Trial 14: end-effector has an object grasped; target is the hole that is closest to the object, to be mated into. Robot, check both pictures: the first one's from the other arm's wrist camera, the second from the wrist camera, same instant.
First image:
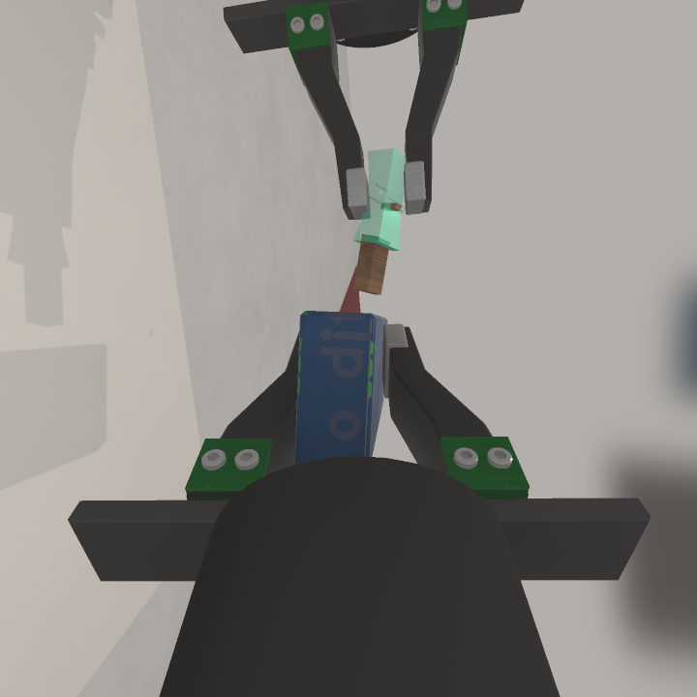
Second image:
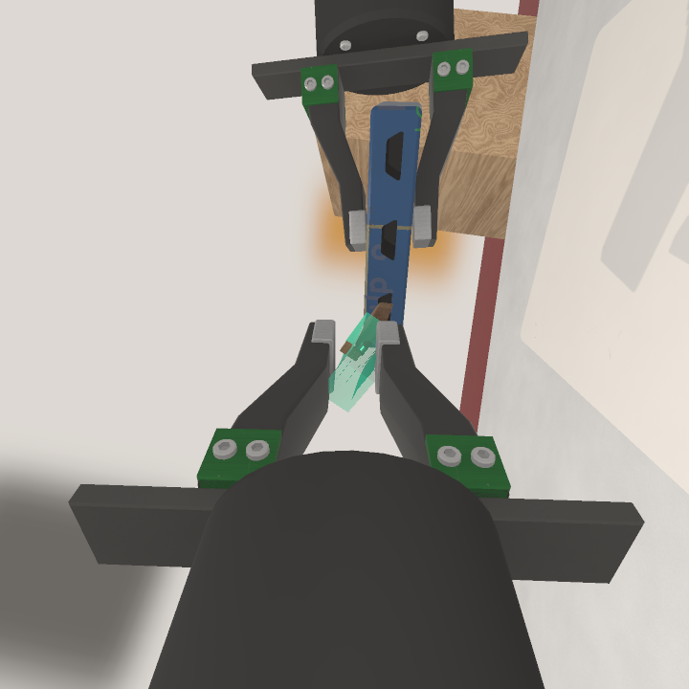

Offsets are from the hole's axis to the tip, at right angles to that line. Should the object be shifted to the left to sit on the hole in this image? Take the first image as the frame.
Yes
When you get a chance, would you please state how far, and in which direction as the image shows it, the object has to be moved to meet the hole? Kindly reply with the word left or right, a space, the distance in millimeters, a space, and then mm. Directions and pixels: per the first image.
left 1.9 mm
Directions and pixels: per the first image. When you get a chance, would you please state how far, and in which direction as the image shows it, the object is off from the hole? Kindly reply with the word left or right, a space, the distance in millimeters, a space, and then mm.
right 1.9 mm
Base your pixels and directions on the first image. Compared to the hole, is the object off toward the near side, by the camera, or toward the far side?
Toward the near side, 3.2 mm.
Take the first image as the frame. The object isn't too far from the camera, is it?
No, it isn't.
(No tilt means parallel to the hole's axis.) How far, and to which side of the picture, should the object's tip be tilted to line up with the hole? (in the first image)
7° to the right
